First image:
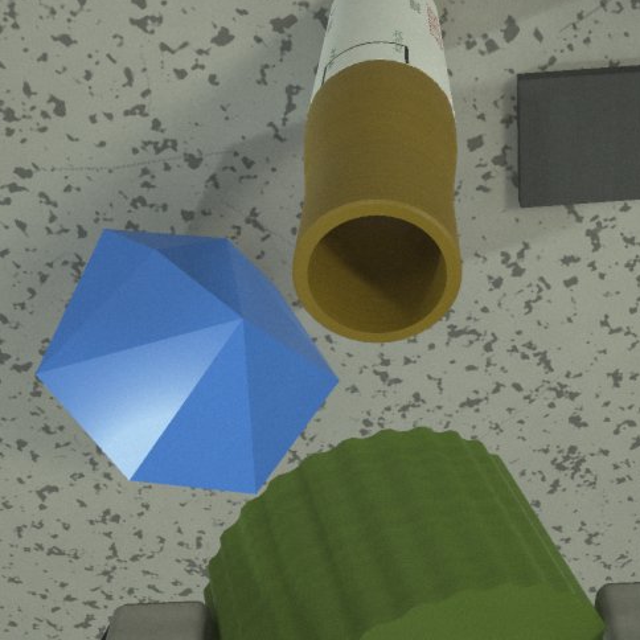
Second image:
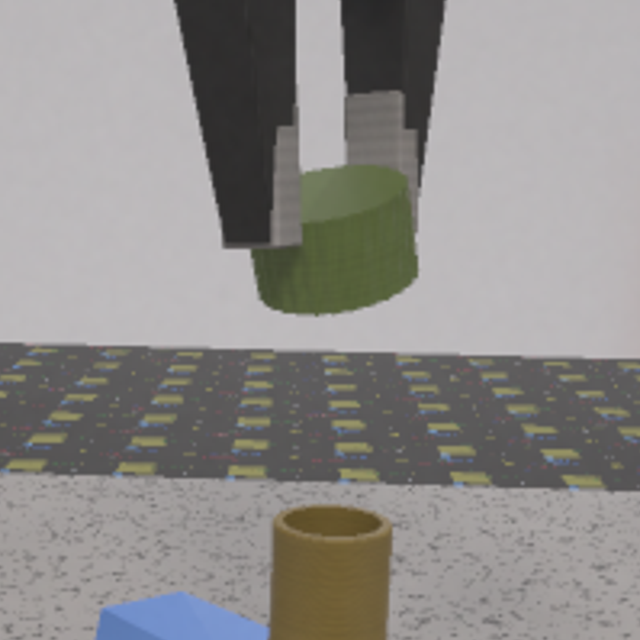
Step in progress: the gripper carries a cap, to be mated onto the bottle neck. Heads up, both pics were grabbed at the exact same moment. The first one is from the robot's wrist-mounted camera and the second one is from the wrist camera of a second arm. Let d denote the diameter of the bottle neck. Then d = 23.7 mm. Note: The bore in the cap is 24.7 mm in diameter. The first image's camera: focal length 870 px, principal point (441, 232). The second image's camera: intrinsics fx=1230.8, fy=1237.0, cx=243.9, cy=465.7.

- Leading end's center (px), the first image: (370, 555)
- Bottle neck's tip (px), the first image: (377, 276)
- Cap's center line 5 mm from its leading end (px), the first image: (387, 599)
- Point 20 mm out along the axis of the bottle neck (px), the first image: (375, 367)
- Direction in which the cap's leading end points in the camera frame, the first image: [-0.37, -0.47, 0.80]
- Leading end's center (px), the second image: (338, 281)
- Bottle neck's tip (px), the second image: (332, 521)
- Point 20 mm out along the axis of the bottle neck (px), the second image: (336, 421)
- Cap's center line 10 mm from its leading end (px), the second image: (330, 230)
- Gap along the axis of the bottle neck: 46.6 mm
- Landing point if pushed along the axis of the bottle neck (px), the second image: (328, 520)
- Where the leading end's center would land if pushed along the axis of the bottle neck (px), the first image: (377, 282)

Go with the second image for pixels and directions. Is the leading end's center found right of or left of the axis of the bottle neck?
Left

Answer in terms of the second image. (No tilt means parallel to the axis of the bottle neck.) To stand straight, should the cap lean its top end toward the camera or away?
away

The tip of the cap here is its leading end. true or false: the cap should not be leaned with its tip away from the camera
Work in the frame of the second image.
true

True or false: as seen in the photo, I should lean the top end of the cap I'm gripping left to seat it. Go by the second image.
False

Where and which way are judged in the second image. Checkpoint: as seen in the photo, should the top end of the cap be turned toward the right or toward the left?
right
